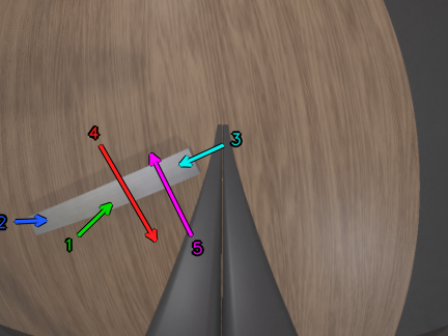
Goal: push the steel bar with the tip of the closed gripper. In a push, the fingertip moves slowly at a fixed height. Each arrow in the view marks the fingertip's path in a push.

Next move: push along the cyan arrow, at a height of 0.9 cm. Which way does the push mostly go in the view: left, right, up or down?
left

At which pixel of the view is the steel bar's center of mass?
(97, 200)

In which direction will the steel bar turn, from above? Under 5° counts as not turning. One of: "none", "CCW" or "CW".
none
